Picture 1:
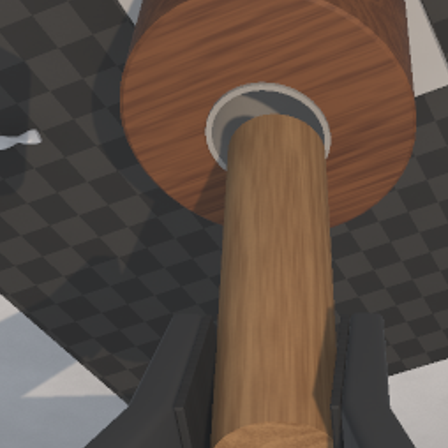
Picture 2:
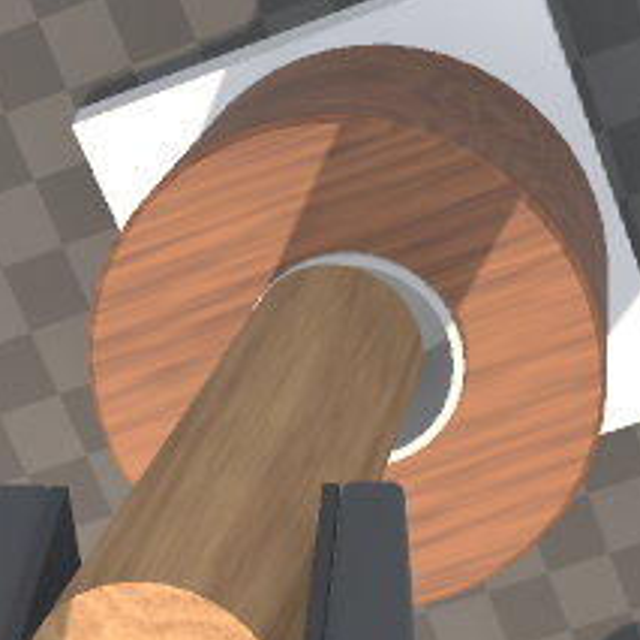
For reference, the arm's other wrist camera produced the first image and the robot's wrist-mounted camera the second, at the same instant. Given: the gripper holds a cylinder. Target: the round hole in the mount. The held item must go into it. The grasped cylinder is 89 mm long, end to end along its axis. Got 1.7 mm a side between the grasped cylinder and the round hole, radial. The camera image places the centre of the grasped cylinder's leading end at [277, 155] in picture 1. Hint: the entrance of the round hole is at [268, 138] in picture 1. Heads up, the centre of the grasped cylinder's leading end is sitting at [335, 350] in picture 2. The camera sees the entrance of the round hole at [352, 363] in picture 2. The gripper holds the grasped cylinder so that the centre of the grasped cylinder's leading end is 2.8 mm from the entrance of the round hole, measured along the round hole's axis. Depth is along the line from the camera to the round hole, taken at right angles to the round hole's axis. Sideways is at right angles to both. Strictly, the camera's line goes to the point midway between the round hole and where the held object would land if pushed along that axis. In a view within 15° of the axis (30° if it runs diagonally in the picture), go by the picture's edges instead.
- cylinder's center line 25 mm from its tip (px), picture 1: [277, 224]
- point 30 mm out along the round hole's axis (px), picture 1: [262, 222]
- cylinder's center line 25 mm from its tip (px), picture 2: [297, 423]
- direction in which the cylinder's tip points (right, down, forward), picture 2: [0.05, -0.43, 0.90]
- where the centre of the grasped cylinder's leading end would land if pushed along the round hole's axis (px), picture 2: [338, 342]
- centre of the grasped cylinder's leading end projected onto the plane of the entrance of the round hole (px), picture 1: [277, 148]
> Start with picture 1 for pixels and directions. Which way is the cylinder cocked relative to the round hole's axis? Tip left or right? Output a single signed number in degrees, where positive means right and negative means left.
-2
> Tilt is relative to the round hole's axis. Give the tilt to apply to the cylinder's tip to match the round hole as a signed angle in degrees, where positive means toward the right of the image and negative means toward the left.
+2°
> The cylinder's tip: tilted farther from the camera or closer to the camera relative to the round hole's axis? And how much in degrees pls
1° farther
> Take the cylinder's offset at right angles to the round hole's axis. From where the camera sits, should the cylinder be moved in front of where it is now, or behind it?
in front
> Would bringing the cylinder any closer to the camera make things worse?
No
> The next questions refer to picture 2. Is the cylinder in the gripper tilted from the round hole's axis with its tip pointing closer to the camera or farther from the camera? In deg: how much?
1° closer
